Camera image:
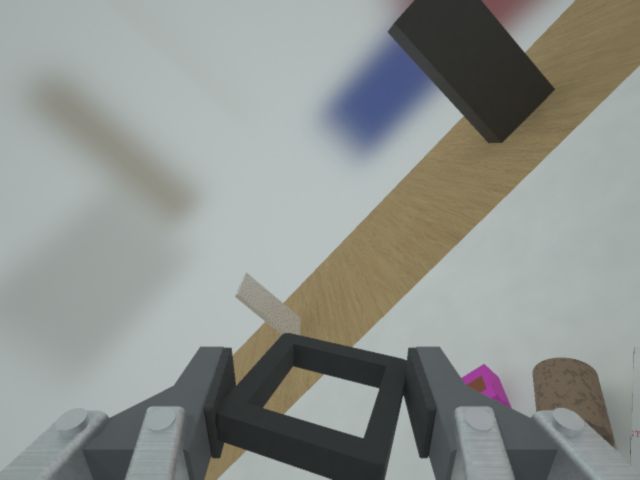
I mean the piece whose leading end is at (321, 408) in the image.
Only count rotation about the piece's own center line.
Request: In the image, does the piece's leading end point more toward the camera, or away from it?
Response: Away
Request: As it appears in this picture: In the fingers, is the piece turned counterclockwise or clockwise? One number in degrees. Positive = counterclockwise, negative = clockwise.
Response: -19.4
